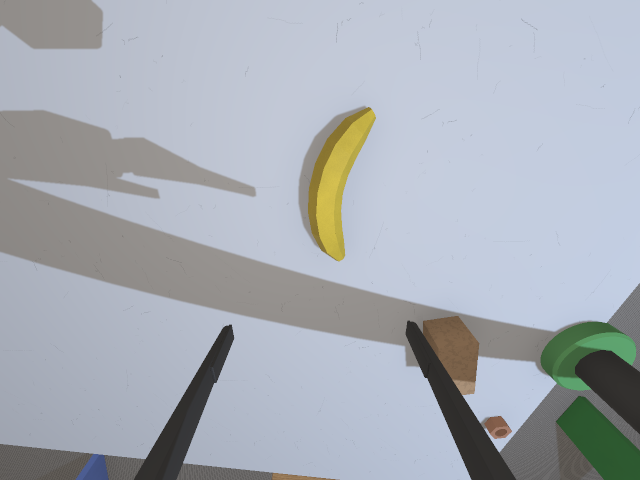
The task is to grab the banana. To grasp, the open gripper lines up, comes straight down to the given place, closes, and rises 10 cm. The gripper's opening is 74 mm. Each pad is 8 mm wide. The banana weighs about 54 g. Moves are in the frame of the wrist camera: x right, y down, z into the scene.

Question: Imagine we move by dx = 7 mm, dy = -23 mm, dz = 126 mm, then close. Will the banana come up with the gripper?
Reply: No
